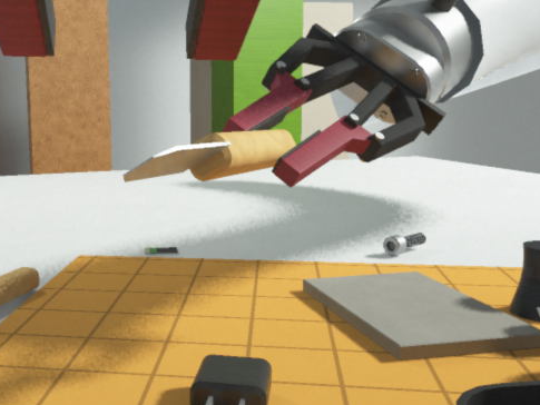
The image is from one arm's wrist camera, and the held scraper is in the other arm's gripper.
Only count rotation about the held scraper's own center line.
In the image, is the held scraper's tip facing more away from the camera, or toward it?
Toward
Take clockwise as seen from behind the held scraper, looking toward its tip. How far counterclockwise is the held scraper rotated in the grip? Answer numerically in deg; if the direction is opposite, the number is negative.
+24
